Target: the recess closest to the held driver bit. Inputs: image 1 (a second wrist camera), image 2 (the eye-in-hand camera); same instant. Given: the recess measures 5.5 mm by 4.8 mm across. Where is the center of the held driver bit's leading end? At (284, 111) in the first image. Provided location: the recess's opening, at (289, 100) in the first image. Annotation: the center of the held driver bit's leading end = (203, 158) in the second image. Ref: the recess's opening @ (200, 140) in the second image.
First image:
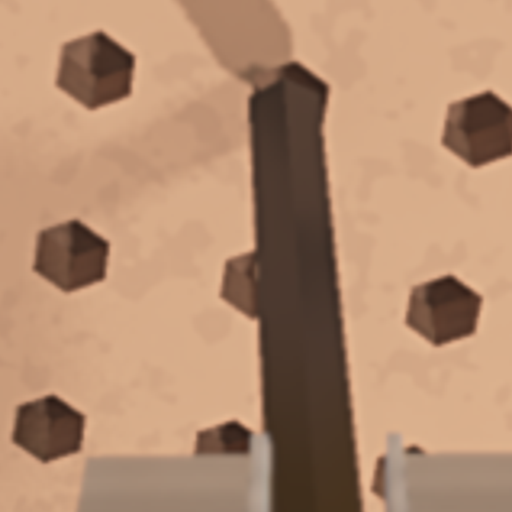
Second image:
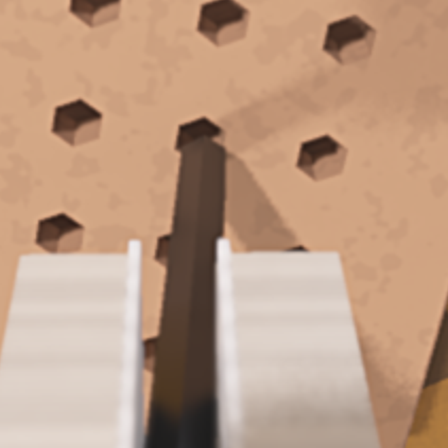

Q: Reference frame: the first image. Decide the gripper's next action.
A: Swing the held driver bit's rear end 3° left and 7° toward the camera, pivoting on its tip. Turn it 10° clockwise, as seen from its rear end. Then push it straight in.
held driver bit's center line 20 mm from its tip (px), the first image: (298, 303)
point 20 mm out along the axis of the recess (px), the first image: (284, 245)
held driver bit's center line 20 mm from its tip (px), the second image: (197, 248)
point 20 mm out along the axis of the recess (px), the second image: (205, 252)
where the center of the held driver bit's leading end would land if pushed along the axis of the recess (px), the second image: (203, 144)
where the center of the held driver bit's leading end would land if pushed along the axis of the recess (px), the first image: (284, 93)
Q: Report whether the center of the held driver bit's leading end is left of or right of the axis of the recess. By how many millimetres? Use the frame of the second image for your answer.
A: 0 mm
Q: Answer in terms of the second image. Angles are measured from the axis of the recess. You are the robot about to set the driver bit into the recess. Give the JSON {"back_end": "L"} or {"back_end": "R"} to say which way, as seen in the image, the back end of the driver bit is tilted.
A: {"back_end": "L"}
